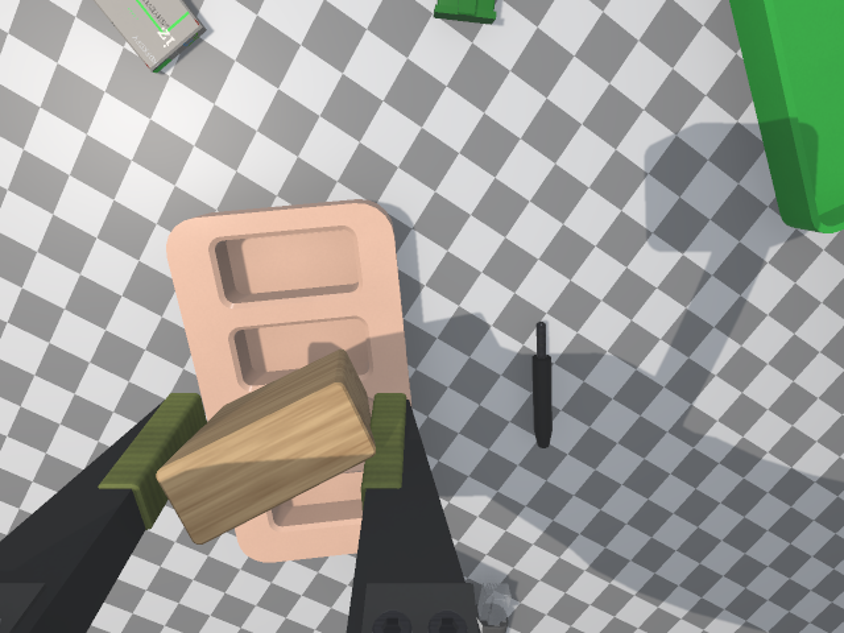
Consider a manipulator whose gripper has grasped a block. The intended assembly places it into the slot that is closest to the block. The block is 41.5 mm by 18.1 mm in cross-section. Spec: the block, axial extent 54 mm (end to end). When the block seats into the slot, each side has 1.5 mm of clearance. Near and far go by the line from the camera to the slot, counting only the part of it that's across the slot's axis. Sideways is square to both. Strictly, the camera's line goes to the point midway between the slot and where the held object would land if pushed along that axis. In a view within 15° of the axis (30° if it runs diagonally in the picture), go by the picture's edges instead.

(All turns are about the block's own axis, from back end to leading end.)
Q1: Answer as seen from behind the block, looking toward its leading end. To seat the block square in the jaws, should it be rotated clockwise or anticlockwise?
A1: Clockwise
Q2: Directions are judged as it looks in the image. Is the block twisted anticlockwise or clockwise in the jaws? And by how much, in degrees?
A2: 25° anticlockwise
